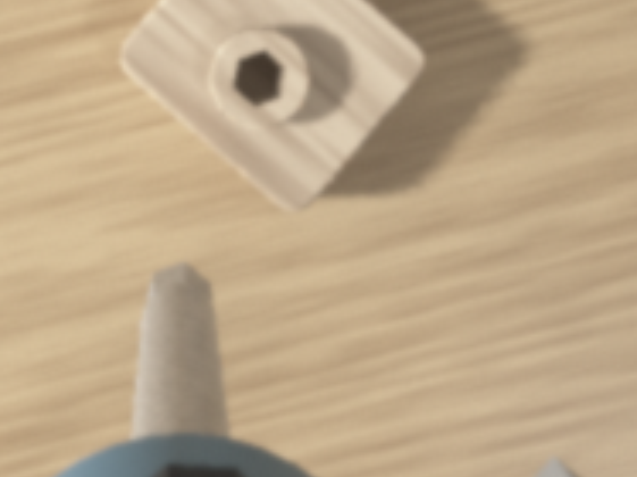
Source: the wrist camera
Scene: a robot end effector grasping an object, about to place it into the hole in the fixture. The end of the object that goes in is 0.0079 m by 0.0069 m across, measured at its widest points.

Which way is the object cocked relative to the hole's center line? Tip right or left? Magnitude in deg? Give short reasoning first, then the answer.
Tip at (178, 293)
30 mm back along its center line: (180, 387)
If it were straight, that would be at (192, 374)
The difference has a component of 12.6 px left
At about 11.12 px/mm, that's 12.6 / 11.12 = 1.1 mm
Its tail end leans asin(1.1 / 30) = 2° that way, so its tip points right
So: 2° right
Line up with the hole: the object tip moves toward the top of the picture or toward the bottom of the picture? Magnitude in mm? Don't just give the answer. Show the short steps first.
Tip at (178, 293), hole at (260, 78)
Gap along the axis ≈ 32.9 mm
Pushed straight in, it lands at (169, 238)
Its miss has a component of 159.9 px toward the bottom of the picture
Scale that way ≈ 6.94 px/mm
Offset = 159.9 / 6.94 = 23.0 mm
So: 23.0 mm up
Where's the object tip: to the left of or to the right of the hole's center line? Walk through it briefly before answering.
Tip at (178, 293), hole at (260, 78)
Gap along the axis ≈ 32.9 mm
Pushed straight in, it lands at (169, 238)
Its miss has a component of 91.5 px left
Scale that way ≈ 6.88 px/mm
Offset = 91.5 / 6.88 = 13.3 mm
So: Left
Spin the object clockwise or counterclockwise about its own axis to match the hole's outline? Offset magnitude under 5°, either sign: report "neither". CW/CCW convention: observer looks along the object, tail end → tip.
neither
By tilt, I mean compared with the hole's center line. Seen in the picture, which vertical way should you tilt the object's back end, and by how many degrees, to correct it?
Up, 2°
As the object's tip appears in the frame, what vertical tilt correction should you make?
Tip tilted down
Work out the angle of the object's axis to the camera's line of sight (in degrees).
16
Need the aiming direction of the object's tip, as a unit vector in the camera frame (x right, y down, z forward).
[0.00, 0.00, 1.00]
